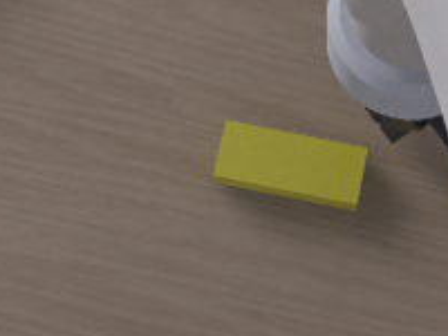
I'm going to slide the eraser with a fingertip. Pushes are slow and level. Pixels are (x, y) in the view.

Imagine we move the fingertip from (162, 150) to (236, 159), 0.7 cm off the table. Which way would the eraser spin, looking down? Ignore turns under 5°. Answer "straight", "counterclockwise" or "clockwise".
straight

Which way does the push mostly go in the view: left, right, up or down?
right
